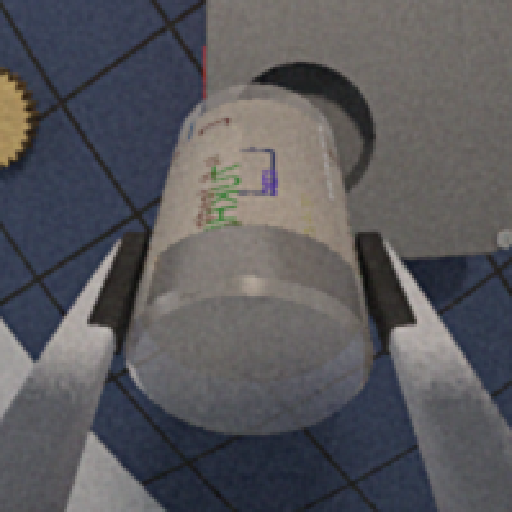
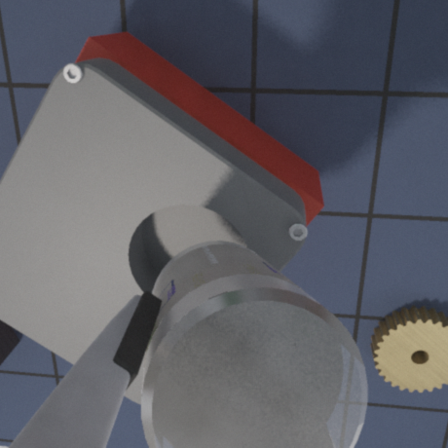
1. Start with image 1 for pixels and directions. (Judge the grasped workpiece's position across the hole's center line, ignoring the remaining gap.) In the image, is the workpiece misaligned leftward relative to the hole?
Yes
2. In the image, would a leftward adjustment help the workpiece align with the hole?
No
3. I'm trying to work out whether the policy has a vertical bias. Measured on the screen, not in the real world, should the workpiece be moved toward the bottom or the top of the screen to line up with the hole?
Top
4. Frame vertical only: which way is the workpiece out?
Toward the bottom
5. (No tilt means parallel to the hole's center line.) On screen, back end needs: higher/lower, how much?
Higher, 23°
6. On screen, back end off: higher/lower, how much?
Lower, 23°
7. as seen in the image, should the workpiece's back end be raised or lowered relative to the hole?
it should be raised.
